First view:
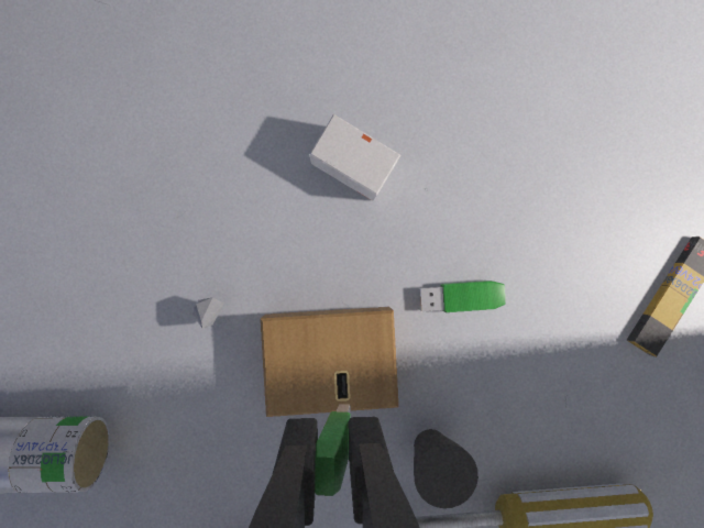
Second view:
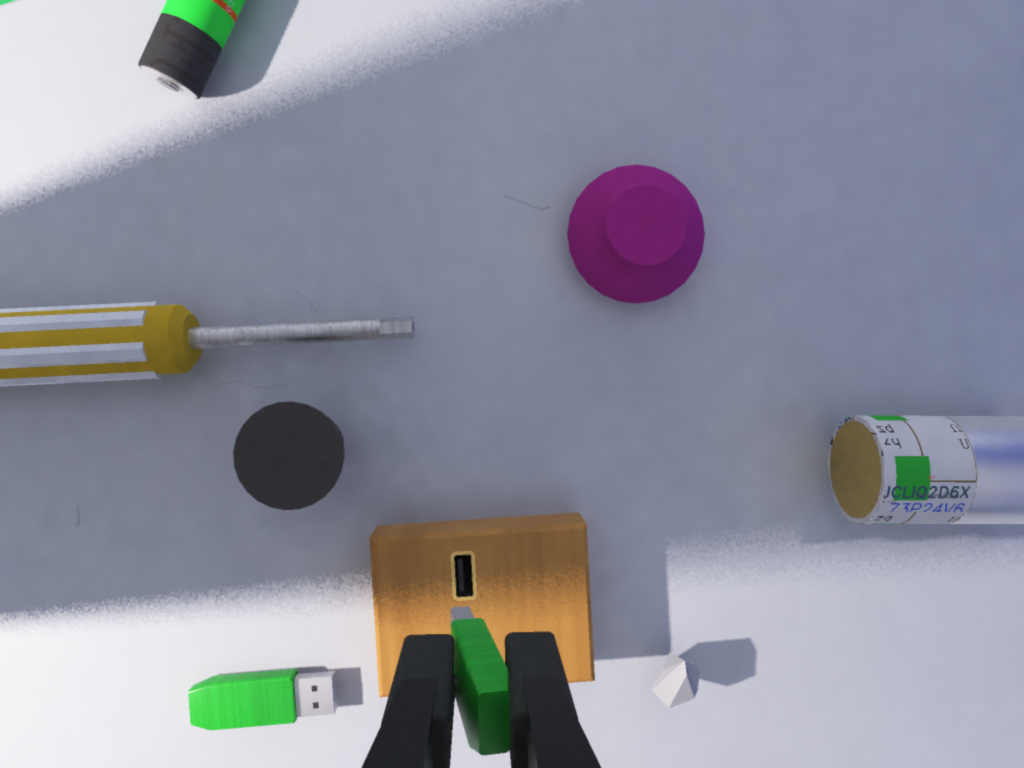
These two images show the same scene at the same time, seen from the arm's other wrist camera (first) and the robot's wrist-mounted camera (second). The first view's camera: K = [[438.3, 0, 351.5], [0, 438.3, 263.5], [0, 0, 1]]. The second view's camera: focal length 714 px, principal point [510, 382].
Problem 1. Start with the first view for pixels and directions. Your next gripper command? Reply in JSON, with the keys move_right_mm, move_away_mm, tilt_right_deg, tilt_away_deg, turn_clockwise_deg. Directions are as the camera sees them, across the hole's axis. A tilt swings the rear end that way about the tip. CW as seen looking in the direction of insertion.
{"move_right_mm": 0.0, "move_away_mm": 0.3, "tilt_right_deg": 9, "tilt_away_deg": 1, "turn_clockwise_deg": -3}
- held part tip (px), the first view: [344, 419]
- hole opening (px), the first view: [342, 385]
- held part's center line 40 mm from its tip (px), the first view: [327, 469]
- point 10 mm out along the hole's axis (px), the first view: [342, 392]
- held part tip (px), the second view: [460, 631]
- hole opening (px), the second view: [463, 575]
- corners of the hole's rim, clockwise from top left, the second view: [453, 555], [471, 554], [473, 596], [456, 597]
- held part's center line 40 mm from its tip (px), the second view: [490, 712]
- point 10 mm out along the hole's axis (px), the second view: [463, 585]
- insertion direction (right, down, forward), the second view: [-0.05, -0.02, 1.00]
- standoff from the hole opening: 45.0 mm
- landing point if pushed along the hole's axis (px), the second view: [463, 576]
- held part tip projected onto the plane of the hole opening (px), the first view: [342, 385]
